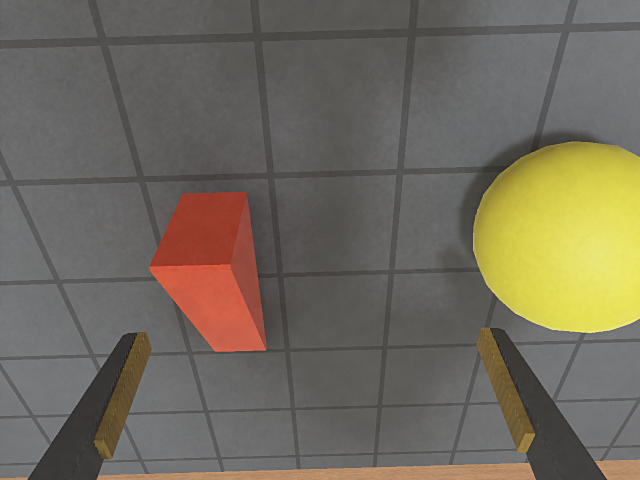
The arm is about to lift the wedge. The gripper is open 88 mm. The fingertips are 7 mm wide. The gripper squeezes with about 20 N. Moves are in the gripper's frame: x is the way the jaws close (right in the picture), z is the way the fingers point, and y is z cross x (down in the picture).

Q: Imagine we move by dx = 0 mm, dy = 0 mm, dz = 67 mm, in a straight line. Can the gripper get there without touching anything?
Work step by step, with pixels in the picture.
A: Path of the gripper's tip: (314, 337) to (313, 206)
Height above the table: 62 mm to -6 mm
After 22 mm, a finger hits the wedge at (162, 277).
Answer: No
